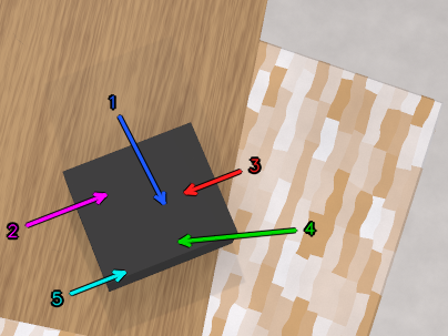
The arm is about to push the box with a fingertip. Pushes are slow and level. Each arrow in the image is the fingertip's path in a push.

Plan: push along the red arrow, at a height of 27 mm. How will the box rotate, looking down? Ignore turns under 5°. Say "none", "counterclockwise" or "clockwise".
none
